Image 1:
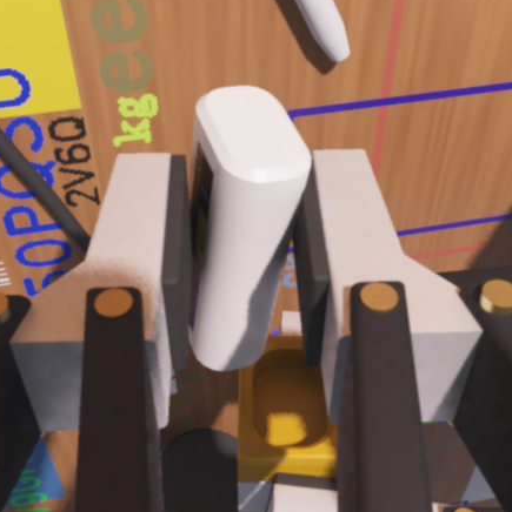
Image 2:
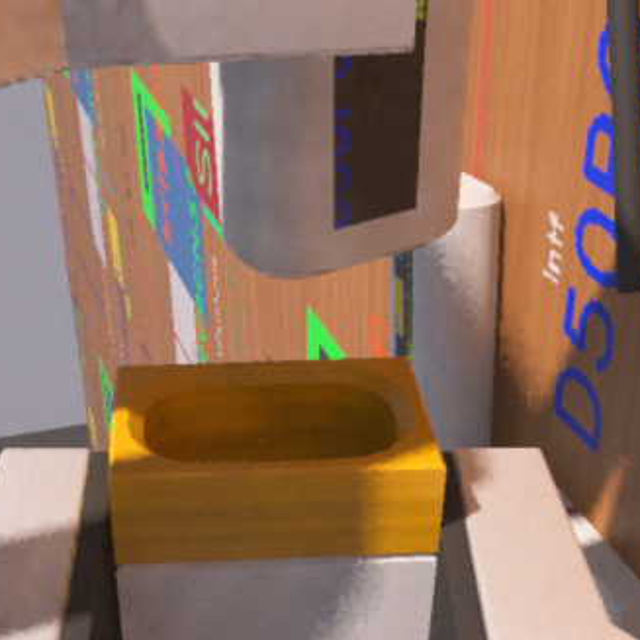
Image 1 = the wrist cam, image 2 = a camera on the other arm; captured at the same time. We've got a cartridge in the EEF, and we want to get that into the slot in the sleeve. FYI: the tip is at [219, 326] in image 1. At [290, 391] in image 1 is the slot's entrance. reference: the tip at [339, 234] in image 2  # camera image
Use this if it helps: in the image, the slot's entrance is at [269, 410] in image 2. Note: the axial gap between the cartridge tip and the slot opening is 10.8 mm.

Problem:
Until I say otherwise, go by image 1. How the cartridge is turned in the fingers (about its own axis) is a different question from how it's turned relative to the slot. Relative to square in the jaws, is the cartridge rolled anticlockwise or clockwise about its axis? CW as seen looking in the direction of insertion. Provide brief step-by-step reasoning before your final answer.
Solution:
Across its tip, its midline runs from [191, 331] to [245, 320]
Square in the fingers, that would run from [190, 324] to [247, 327]
So it's rolled about 18° anticlockwise
Answer: Anticlockwise
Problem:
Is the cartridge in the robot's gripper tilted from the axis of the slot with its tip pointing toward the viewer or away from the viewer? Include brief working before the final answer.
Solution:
If it were straight, the cartridge would be seen about 40° from end-on
It's seen about 37° from end-on
Its back end leans 40 - 37 = 3° toward the viewer, so its tip points away from the viewer
Answer: Away
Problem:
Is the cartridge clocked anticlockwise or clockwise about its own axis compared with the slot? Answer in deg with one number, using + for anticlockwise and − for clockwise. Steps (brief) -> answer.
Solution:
Across its tip, its midline runs from [191, 331] to [245, 320]
Matched to the slot, that would run from [190, 323] to [247, 328]
So it's rolled about 20° anticlockwise
Answer: 20
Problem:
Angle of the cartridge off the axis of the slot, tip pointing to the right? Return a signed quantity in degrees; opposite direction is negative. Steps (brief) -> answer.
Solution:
Tip at [219, 326]
30 mm back along its center line: [237, 218]
If it were straight, that would be at [213, 212]
The difference has a component of 23.9 px to the right
At about 5.94 px/mm, that's 23.9 / 5.94 = 4.0 mm
Its back end leans asin(4.0 / 30) = 8° that way, so its tip points to the left
Answer: -8
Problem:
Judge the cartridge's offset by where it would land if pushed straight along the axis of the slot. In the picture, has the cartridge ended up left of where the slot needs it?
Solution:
Yes
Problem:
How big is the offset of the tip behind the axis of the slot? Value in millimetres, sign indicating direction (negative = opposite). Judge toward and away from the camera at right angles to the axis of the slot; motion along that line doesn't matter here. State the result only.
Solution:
7.6
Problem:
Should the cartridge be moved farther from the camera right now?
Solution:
No
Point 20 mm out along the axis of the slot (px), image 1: [294, 326]
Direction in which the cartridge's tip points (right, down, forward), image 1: [-0.13, 0.69, 0.71]
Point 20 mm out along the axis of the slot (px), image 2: [269, 194]
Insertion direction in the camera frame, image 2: [0.01, 0.79, 0.61]
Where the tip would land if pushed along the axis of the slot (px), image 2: [336, 339]
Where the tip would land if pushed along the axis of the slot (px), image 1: [220, 359]
